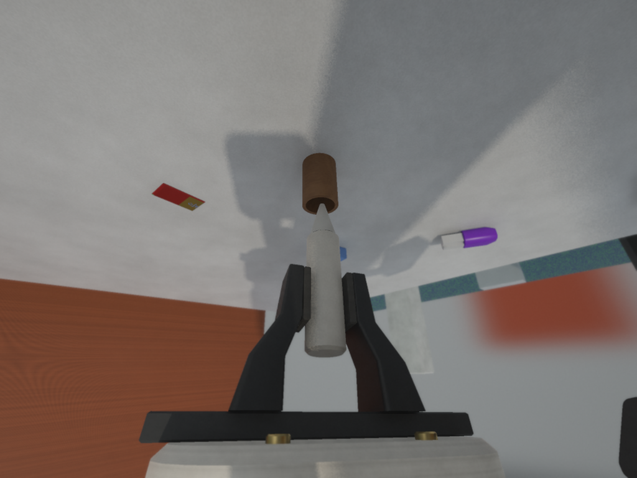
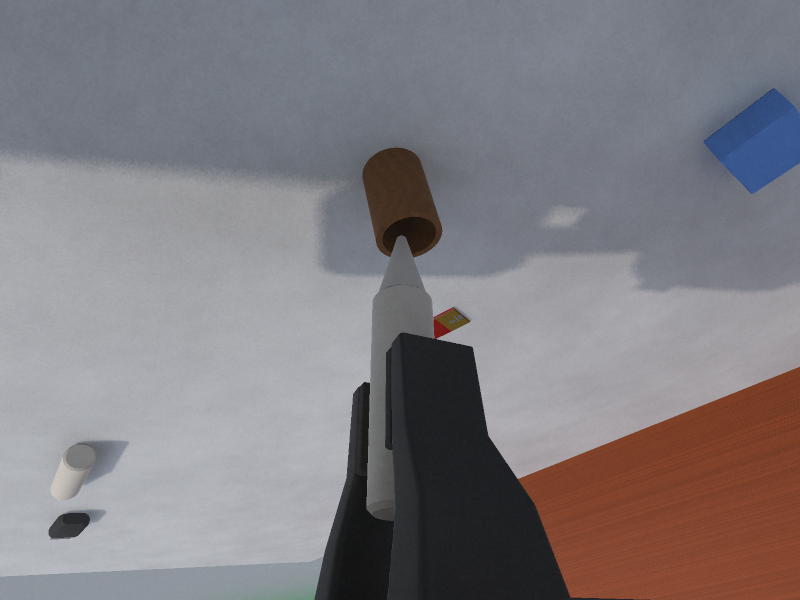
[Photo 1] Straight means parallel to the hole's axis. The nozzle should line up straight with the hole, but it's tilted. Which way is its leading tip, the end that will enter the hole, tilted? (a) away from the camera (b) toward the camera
a
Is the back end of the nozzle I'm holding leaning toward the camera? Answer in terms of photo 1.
Yes.
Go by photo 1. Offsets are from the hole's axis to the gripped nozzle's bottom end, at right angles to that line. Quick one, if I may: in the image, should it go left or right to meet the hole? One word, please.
left
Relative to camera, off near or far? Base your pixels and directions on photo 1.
Near
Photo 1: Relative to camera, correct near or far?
Far
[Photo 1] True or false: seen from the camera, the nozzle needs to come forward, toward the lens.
False
